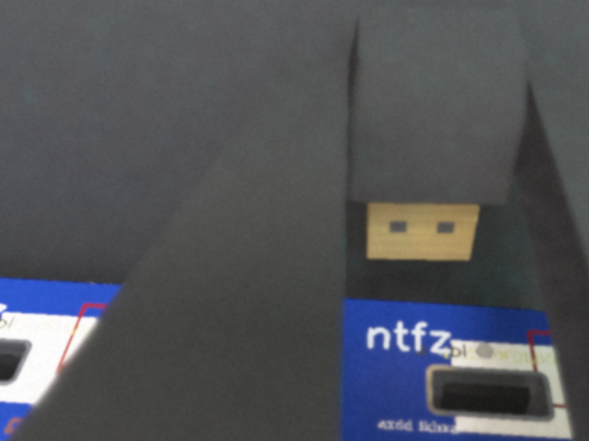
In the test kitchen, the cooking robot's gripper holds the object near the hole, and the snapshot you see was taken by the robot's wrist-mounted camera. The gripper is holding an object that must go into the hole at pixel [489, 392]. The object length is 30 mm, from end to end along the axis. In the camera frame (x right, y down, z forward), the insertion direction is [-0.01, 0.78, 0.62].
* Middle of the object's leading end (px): x=417, y=245
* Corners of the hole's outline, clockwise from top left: x=431, y=369, x=543, y=376, x=550, y=417, x=432, y=410
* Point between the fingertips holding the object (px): x=430, y=90
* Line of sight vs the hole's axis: 35°
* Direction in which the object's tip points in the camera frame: [0.00, 0.75, 0.66]
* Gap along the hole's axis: 9.0 mm
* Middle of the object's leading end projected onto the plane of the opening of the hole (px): x=411, y=295
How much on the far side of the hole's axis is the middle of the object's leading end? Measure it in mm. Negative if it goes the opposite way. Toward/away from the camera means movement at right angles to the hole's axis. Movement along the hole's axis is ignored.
+11.4
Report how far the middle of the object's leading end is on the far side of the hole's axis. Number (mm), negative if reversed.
+11.4
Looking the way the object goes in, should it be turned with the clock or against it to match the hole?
With it
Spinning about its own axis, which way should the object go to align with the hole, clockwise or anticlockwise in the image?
It should go clockwise.
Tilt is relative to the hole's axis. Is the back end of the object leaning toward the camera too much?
Yes
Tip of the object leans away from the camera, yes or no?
Yes
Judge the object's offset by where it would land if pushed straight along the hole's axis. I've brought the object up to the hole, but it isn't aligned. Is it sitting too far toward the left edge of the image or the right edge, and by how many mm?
The left edge, 10.8 mm
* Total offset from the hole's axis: 15.7 mm
